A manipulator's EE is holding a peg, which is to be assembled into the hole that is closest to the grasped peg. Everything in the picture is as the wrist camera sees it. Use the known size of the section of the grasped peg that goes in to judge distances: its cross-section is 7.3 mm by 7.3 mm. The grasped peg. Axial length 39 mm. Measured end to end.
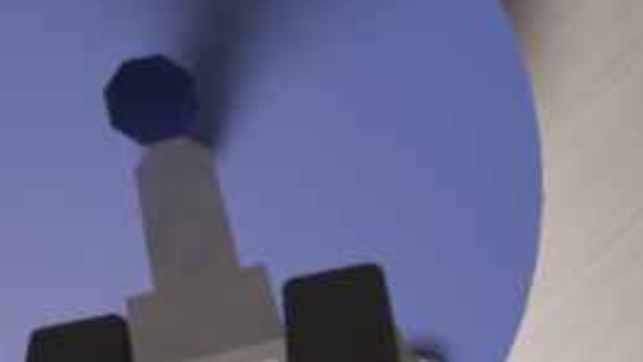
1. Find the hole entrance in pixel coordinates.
(151, 100)

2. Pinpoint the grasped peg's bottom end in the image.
(176, 174)

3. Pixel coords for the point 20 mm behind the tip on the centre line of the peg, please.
(200, 288)

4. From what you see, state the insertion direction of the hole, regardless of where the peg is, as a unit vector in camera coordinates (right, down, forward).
[-0.02, -0.44, 0.90]

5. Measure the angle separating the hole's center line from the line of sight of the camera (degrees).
18

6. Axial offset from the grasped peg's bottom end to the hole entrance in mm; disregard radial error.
2.8 mm

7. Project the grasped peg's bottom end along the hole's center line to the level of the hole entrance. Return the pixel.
(176, 164)

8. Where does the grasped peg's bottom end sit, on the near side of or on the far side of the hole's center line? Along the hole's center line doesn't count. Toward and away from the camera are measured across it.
Far side

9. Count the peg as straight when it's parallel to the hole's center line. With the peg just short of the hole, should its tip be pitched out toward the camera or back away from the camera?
Back away from the camera

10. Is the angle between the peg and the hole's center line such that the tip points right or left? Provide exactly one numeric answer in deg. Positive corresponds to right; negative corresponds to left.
-6

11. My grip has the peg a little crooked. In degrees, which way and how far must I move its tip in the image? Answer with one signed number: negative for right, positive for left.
-6°
